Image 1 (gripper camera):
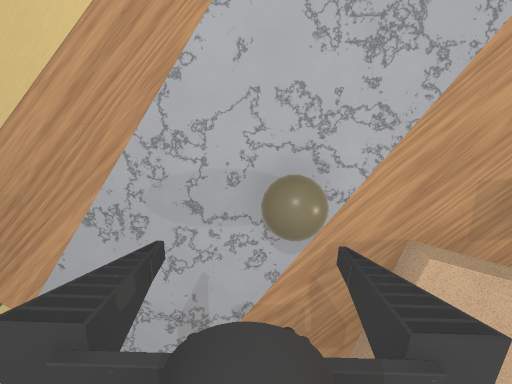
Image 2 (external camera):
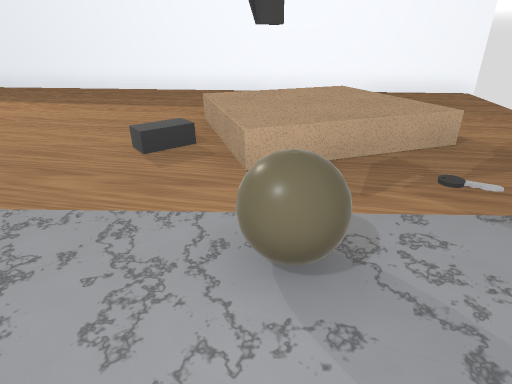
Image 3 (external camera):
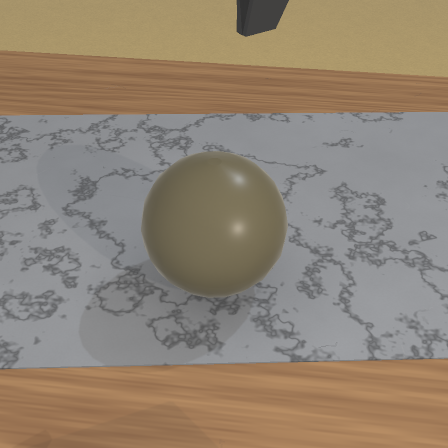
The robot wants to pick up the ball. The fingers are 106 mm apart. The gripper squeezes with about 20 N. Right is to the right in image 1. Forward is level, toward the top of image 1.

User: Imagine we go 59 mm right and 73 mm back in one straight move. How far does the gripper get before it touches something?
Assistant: All the way
